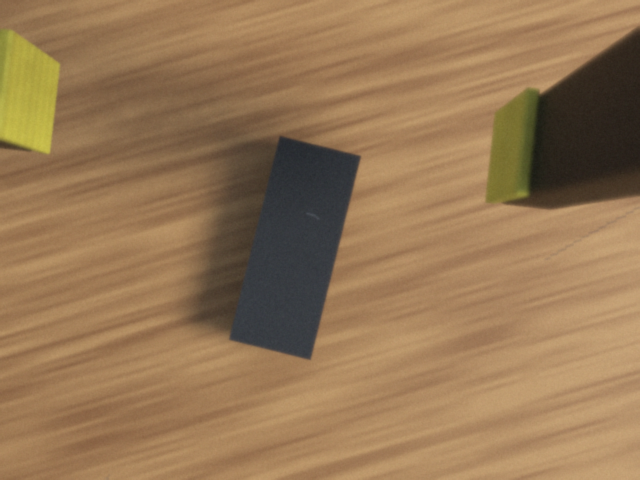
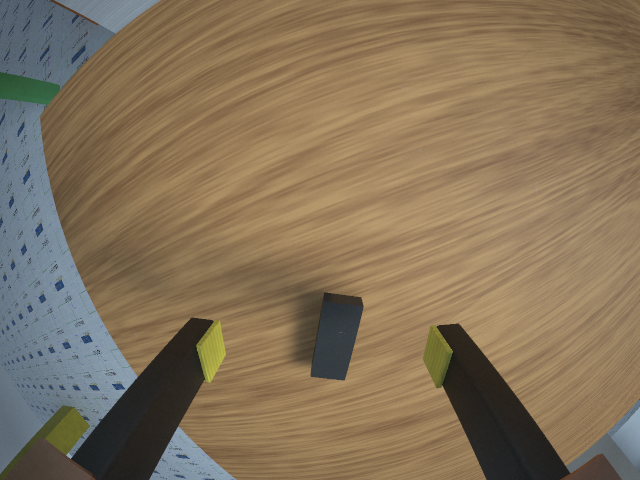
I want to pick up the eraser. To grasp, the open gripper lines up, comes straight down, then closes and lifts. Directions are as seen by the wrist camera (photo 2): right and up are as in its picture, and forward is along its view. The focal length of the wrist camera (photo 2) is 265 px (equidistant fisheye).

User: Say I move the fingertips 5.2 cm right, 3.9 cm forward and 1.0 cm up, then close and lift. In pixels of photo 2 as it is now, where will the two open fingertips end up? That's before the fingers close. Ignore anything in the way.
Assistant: (330, 302) and (475, 298)

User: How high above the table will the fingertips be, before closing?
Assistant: 0.6 cm

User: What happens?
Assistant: A finger hits the eraser on the way in.
